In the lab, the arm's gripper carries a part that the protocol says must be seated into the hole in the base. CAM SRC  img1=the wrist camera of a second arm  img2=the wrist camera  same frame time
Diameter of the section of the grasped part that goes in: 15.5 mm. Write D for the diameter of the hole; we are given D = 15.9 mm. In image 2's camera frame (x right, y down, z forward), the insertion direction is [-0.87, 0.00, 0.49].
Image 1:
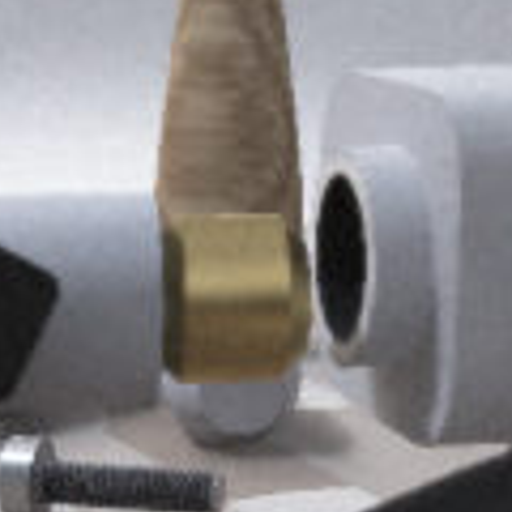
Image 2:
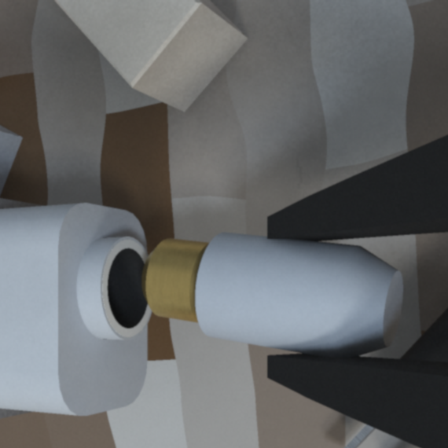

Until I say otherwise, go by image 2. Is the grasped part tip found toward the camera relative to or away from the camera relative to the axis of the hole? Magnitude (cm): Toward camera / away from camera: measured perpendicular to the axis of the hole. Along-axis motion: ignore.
away, 0.31 cm
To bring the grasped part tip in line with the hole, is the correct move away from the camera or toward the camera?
toward
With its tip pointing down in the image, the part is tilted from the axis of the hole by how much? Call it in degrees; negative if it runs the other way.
-8
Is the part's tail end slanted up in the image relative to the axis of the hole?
no
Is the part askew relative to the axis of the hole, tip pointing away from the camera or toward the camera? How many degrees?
0°
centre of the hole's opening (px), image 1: (340,258)
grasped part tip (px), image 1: (302,297)
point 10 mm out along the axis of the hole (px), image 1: (237,263)
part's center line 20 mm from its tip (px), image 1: (87,302)
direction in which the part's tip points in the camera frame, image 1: [1.00, -0.03, 0.03]
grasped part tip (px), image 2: (155,276)
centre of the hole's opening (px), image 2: (129,288)
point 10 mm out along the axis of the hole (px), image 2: (173,288)
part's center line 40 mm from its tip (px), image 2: (355,303)
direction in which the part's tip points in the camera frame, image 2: [-0.86, -0.13, 0.49]
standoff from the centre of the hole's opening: 0.44 cm
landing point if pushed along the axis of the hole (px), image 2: (137,276)
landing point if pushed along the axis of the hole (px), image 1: (347,295)
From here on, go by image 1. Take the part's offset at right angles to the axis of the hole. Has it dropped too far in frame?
Yes
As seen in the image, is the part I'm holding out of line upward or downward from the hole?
downward
